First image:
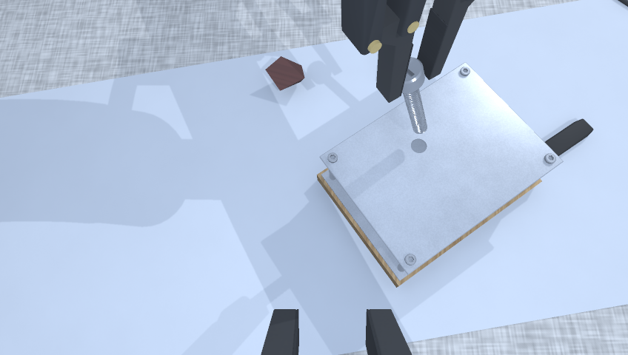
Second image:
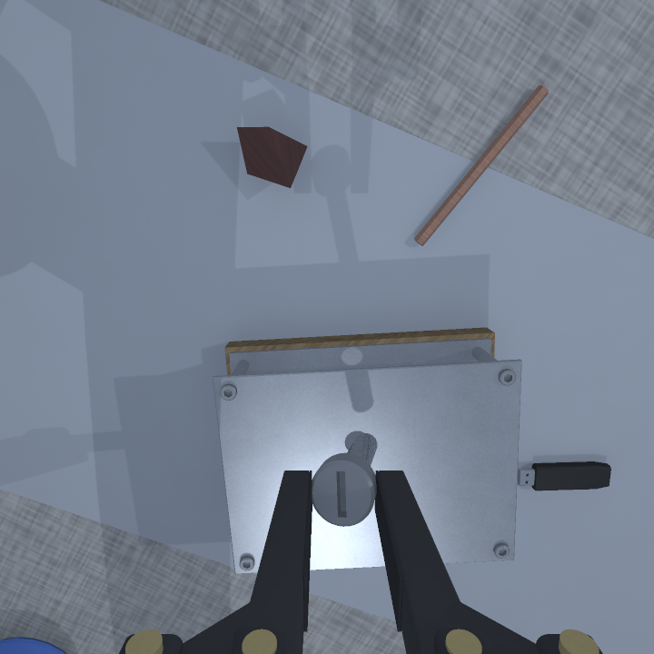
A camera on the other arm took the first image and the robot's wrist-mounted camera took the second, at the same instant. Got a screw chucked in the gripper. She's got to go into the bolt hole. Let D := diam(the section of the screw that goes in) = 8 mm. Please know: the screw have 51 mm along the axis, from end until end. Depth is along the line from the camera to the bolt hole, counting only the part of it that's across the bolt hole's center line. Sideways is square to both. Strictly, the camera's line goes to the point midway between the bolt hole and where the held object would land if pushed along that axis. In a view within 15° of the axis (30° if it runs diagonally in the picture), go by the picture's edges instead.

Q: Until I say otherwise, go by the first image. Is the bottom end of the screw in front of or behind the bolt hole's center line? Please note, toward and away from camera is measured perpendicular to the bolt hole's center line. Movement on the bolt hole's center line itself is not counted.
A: behind
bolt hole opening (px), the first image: [418, 145]
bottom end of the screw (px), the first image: [420, 128]
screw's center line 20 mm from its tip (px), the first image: [415, 108]
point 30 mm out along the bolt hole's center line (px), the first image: [429, 121]
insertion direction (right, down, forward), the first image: [0.05, 0.34, 0.94]
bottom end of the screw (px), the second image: [365, 444]
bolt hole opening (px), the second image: [357, 442]
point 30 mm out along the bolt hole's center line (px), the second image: [364, 488]
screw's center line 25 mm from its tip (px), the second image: [356, 464]
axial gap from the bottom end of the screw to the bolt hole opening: 11.6 mm
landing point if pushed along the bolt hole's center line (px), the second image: [363, 429]
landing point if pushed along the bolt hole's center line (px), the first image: [416, 137]

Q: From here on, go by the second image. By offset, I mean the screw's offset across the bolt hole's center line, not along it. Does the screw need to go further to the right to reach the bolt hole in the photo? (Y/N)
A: N

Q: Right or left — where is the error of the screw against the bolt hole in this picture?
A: Right
